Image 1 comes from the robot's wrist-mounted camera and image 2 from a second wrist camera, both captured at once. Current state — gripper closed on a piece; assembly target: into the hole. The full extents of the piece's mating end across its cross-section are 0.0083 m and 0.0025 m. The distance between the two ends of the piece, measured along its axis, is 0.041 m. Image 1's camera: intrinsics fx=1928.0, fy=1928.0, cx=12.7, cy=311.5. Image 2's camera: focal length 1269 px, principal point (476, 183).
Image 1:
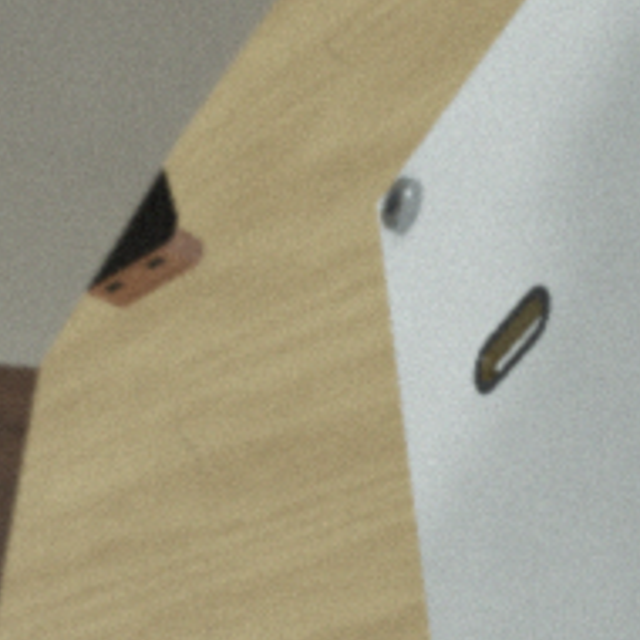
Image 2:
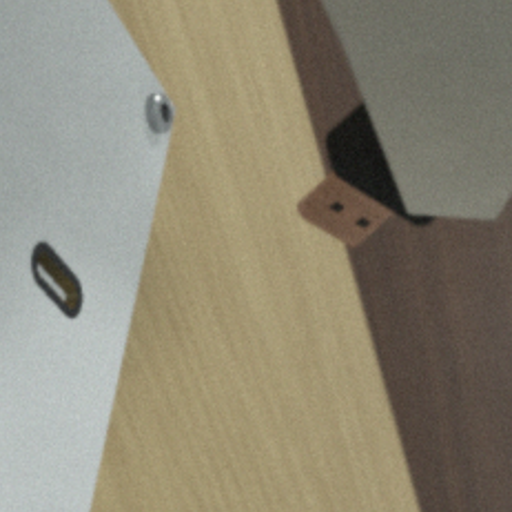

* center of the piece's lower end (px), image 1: (158, 273)
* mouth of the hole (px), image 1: (511, 340)
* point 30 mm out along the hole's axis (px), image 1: (140, 235)
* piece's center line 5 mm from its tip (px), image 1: (116, 252)
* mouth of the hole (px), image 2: (57, 280)
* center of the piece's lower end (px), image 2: (325, 226)
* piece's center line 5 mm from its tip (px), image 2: (359, 196)
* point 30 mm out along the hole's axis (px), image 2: (335, 251)
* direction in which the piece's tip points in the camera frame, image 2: [-0.72, 0.60, 0.33]
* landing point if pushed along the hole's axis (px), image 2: (64, 254)
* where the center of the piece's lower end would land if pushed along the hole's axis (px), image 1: (516, 373)
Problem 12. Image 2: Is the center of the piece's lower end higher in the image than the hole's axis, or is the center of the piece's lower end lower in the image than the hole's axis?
higher
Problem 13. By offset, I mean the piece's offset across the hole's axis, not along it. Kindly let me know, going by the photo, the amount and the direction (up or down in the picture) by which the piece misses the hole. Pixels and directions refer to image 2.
Up, 3 mm
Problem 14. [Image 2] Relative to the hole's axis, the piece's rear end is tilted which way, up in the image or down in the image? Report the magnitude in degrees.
31° up
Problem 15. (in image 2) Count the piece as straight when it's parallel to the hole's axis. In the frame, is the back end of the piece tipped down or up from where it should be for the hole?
up
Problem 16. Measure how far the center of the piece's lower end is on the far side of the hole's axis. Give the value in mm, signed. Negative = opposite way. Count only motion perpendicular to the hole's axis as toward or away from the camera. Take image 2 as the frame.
+2
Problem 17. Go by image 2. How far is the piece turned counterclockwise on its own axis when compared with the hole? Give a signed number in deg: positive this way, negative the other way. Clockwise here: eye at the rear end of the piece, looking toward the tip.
-3
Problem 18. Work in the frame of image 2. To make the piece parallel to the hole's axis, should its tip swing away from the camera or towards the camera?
towards
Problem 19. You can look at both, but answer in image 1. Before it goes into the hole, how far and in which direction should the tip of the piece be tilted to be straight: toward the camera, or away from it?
33° toward the camera
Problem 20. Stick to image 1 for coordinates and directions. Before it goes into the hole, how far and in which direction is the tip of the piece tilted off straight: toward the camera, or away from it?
33° away from the camera
